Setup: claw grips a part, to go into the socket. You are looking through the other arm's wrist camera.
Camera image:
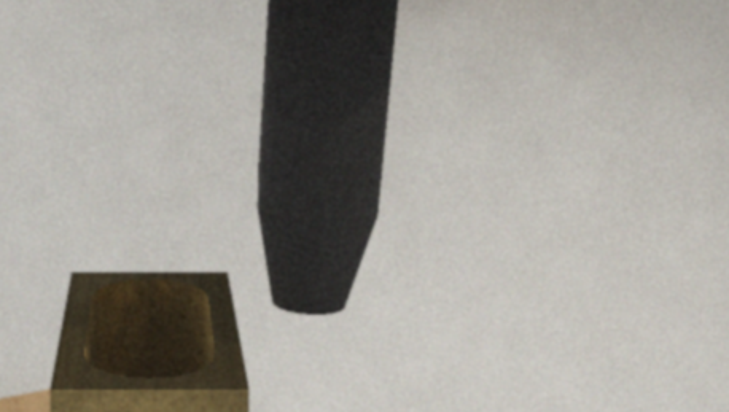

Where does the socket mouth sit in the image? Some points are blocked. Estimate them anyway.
(149, 323)
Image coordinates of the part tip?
(306, 287)
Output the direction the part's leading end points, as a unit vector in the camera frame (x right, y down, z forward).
[-0.03, 0.94, 0.35]
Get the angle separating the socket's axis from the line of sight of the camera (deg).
70°
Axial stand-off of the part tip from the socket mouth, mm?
3 mm
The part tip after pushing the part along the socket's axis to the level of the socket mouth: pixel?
(304, 324)
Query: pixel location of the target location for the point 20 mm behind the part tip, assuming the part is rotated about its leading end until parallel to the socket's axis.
(319, 27)
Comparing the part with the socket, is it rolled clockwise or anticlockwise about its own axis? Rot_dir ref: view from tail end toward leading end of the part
clockwise
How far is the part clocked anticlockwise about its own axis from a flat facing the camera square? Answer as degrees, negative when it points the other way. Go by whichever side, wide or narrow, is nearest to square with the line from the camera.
3
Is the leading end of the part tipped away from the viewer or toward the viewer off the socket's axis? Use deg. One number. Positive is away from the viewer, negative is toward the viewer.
-2
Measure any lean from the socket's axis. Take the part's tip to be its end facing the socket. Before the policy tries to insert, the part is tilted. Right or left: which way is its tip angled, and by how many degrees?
Left, 2 degrees
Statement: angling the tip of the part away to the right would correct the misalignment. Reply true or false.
true
